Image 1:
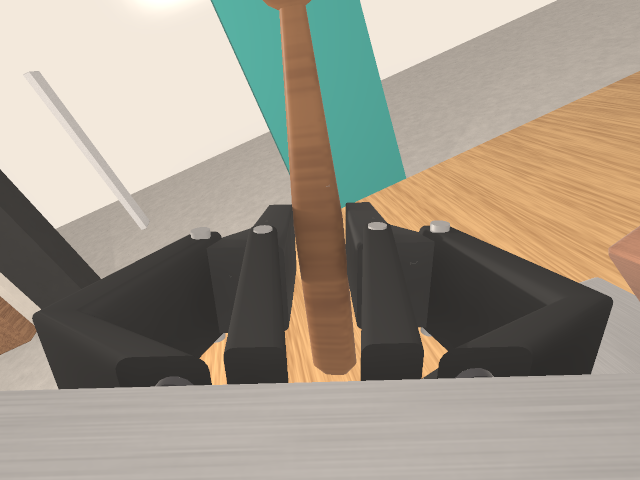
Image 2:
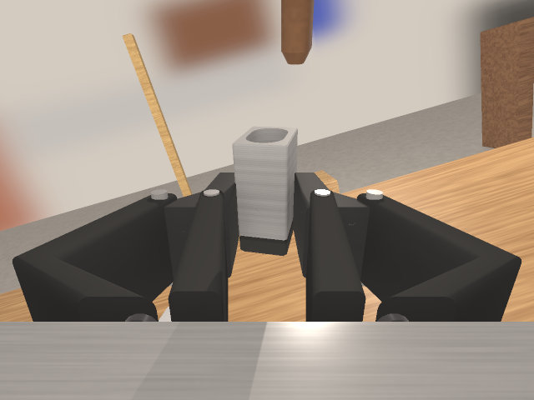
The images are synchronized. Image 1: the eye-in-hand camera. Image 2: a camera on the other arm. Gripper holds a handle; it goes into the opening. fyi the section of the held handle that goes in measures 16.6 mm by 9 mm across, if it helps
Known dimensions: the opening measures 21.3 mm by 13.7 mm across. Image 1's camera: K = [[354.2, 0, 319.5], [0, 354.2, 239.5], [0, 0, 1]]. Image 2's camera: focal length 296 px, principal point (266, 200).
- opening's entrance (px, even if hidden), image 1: (365, 436)
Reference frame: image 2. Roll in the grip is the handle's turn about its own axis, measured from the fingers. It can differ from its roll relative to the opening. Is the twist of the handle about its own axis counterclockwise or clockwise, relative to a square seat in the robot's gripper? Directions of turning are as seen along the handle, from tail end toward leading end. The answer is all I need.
clockwise
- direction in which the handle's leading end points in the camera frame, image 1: [0.11, 0.94, 0.32]
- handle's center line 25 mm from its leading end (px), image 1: (328, 312)
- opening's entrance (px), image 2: (267, 134)
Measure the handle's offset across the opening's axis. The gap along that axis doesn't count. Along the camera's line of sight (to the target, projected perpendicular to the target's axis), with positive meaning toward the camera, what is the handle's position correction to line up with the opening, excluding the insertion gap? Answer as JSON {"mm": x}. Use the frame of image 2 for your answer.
{"mm": 5.2}
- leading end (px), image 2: (296, 61)
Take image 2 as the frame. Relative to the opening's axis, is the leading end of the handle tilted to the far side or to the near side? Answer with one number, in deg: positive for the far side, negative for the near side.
8
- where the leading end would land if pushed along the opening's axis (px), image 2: (295, 131)
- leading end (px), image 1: (335, 370)
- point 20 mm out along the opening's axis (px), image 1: (353, 394)
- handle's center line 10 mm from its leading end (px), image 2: (297, 28)
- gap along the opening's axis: 23.7 mm
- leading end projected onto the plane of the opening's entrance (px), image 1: (350, 417)
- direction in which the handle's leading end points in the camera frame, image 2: [0.03, 0.82, 0.57]
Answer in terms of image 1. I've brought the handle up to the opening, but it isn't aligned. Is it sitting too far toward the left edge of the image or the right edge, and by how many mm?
The left edge, 3.5 mm
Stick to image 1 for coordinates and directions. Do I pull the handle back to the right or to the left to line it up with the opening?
right
